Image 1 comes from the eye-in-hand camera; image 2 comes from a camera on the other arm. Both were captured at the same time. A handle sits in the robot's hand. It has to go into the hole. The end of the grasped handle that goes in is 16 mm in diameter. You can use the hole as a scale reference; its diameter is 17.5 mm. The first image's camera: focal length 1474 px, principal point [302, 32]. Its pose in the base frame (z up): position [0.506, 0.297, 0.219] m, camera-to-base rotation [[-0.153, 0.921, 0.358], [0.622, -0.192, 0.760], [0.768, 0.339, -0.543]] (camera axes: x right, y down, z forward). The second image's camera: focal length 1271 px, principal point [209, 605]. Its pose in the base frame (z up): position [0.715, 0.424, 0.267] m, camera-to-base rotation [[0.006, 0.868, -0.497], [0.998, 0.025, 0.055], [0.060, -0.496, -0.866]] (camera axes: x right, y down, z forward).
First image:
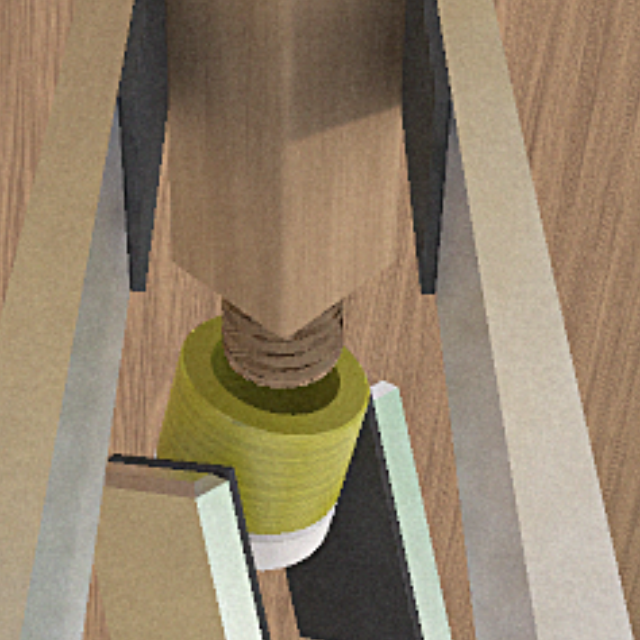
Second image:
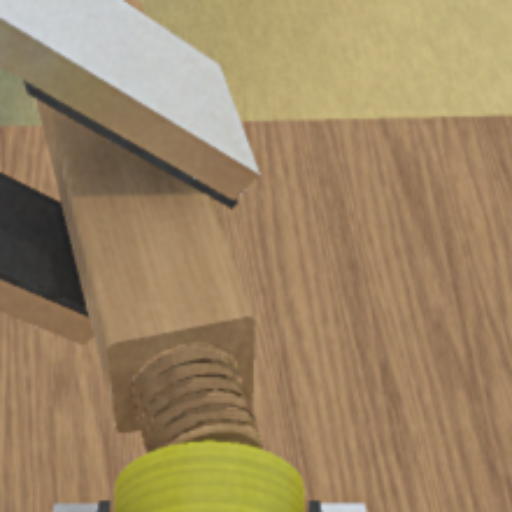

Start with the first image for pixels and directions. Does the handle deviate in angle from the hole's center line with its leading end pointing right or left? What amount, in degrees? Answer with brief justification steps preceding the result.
Leading end at [282, 346]
30 mm back along its center line: [284, 162]
If it were straight, that would be at [337, 150]
The difference has a component of 47.8 px left
At about 8.31 px/mm, that's 47.8 / 8.31 = 5.8 mm
Its back end leans asin(5.8 / 30) = 11° that way, so its leading end points right
Answer: Right, 11°

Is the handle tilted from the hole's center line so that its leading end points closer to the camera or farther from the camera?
Farther

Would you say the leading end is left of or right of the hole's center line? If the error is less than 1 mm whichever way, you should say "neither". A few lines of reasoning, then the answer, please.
Leading end at [282, 346], hole at [275, 369]
Gap along the axis ≈ 3.8 mm
Pushed straight in, it lands at [275, 369]
Its miss has a component of 0.0 px right
Scale that way ≈ 7.64 px/mm
Offset = 0.0 / 7.64 = 0.0 mm
Answer: neither
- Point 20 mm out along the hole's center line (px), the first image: [311, 244]
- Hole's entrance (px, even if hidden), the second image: [209, 489]
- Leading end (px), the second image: [209, 464]
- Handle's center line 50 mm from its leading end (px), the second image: [131, 202]
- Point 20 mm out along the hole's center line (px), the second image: [209, 365]
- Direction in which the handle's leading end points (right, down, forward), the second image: [0.24, 0.86, -0.46]
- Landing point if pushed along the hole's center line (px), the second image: [209, 489]

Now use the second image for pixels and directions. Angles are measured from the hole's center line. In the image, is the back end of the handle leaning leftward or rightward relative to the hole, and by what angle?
Leftward, 14°

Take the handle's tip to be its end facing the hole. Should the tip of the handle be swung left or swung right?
It should be swung left.
